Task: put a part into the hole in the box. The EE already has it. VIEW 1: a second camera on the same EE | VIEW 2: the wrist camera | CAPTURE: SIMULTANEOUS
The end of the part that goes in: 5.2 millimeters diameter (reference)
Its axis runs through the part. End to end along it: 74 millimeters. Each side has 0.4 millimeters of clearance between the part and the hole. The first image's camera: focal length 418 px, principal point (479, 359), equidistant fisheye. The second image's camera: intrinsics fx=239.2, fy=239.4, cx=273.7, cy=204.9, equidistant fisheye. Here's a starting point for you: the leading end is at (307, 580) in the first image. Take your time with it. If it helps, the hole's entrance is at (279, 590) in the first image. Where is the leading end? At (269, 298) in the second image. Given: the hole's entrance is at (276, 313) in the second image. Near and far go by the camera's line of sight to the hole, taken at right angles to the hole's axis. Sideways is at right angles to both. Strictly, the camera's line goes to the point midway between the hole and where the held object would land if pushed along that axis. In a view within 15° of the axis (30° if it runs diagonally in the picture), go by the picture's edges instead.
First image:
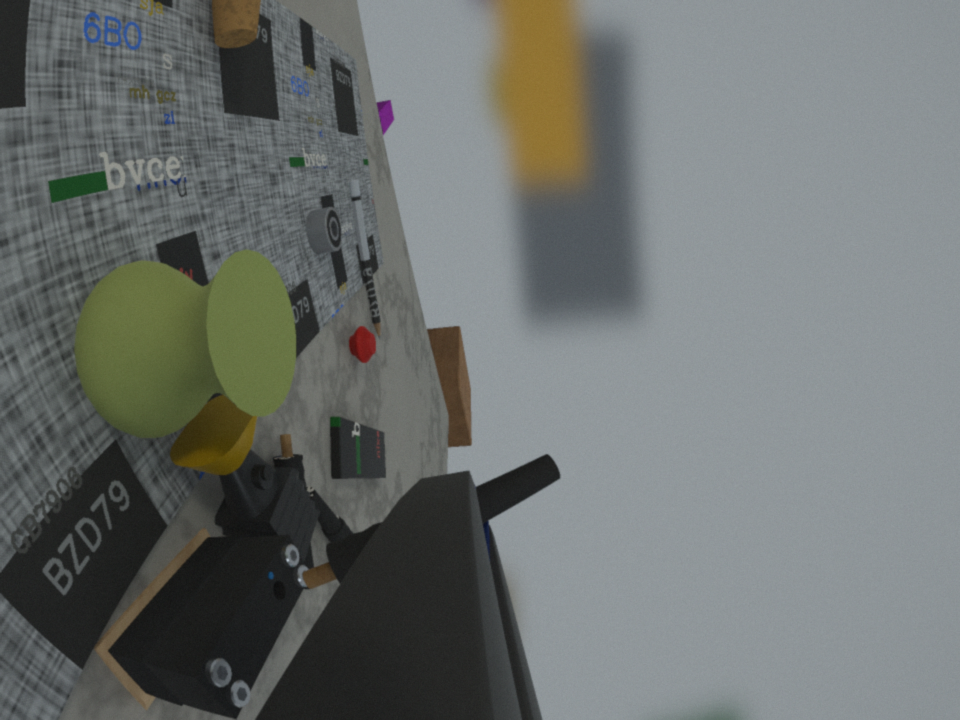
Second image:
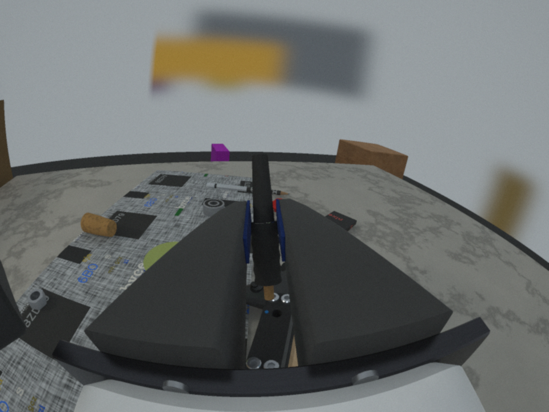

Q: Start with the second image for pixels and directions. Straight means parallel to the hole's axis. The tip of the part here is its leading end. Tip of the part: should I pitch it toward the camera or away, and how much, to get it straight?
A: Away, 21°
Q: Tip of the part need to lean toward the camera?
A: No
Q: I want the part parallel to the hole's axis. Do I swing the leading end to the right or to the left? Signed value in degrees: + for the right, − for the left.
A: -1
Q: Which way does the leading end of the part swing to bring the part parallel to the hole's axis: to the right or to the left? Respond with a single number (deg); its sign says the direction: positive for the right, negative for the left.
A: -1
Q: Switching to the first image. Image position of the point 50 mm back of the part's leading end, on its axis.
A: (476, 506)
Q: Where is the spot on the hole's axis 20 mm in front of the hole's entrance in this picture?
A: (339, 589)
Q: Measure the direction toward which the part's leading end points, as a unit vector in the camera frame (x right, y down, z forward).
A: [-0.89, 0.39, -0.24]
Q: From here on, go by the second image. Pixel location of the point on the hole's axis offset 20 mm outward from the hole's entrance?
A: (275, 287)
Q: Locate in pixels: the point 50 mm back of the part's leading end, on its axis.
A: (262, 203)
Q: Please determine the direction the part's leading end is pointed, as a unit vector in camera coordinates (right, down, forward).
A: [0.06, 1.00, 0.04]
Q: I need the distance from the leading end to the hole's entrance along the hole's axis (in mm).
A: 11.5 mm
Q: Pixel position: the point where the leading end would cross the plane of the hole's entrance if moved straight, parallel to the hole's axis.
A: (270, 312)
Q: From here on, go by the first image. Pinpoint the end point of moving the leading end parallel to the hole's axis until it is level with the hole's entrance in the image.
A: (273, 581)
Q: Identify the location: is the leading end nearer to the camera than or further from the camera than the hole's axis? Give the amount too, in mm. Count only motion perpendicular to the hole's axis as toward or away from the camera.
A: nearer, 2.3 mm
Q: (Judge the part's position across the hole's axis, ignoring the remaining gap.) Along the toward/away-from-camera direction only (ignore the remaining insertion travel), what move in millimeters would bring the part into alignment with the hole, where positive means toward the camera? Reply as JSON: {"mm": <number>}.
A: {"mm": -2.3}
